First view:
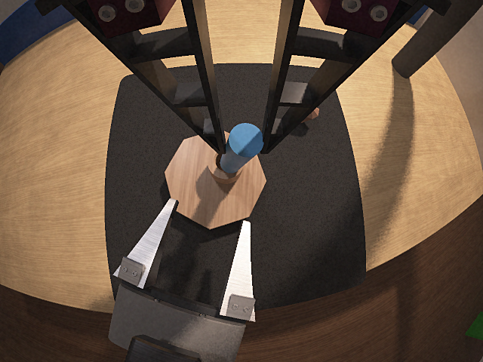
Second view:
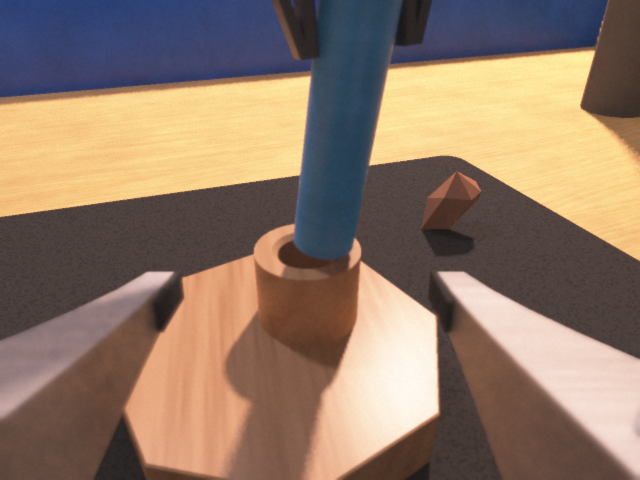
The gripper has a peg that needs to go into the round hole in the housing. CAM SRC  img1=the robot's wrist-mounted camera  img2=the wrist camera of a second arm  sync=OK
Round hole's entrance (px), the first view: [225, 160]
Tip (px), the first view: [230, 162]
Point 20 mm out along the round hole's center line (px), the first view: [225, 154]
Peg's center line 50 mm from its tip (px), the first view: [238, 150]
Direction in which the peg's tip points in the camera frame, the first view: [-0.17, 0.10, 0.98]
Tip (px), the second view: [323, 240]
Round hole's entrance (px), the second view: [307, 248]
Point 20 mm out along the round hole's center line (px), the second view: [306, 194]
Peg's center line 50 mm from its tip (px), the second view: [346, 87]
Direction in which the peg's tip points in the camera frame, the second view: [-0.12, 0.81, 0.58]
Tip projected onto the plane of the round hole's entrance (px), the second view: [323, 252]
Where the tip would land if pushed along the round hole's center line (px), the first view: [230, 163]

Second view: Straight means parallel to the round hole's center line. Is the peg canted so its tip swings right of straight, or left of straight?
Left

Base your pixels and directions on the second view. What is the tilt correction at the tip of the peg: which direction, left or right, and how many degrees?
Right, 7°

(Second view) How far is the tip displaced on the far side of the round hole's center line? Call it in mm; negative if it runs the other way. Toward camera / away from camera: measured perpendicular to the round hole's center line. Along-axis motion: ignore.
-2

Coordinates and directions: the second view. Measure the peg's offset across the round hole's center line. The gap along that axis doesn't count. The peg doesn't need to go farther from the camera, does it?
Yes, it does.
